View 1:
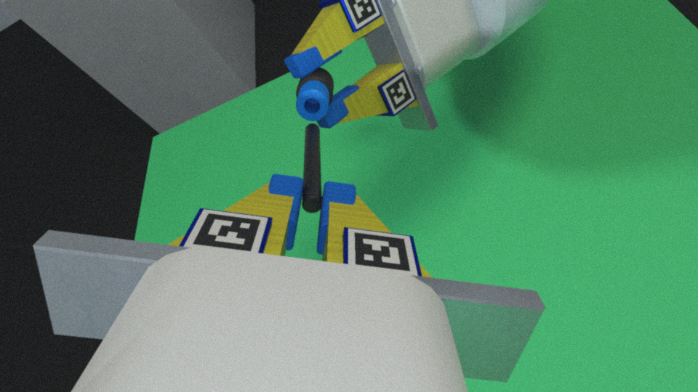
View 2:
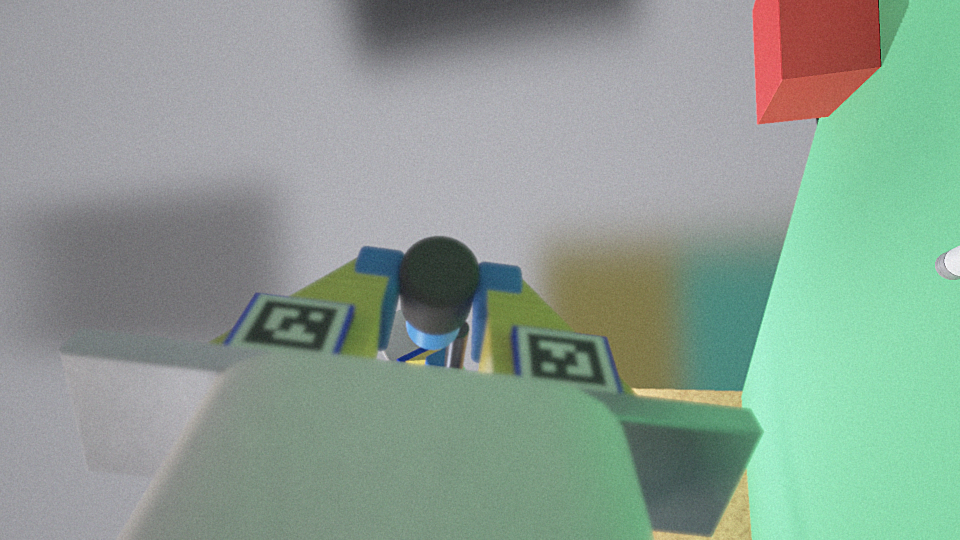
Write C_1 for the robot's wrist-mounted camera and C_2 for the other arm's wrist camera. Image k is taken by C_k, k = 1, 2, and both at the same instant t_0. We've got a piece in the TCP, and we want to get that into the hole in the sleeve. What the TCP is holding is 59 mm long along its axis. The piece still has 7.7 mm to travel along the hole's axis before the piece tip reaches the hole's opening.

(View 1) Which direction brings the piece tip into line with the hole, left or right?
left
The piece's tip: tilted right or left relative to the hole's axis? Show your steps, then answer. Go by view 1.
Tip at (312, 129)
50 mm back along its center line: (312, 189)
If it were straight, that would be at (301, 188)
The difference has a component of 10.6 px right
At about 3.23 px/mm, that's 10.6 / 3.23 = 3.3 mm
Its tail end leans asin(3.3 / 50) = 4° that way, so its tip points left
So: left
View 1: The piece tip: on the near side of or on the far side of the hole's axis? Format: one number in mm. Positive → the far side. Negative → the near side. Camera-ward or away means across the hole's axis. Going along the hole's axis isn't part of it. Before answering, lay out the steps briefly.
View 1: tip at (312, 129), hole at (312, 105)
View 2: tip at (458, 327), hole at (433, 324)
Let g be the gap along the axis, d the offset away from view 1's camera, and s the offset to the right in view 1
s ≈ 2.1 mm
In view 1 it looks 9.3 mm out along the axis: 0.32 g + 0.95 d - 0.02 s = 9.3
In view 2 it looks -0.1 mm out along the axis: 0.34 g - 0.58 d + 0.74 s = -0.1
Solving: g = 7.6 mm, d = 7.3 mm
So: 7.3
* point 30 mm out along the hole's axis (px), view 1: (306, 132)
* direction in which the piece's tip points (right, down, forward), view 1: [-0.07, -0.50, 0.86]
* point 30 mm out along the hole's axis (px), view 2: (428, 358)
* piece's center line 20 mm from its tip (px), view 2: (455, 353)
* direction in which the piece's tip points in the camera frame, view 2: [0.08, -0.48, -0.88]
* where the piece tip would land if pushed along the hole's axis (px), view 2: (461, 317)
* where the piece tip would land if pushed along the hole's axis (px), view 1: (313, 123)
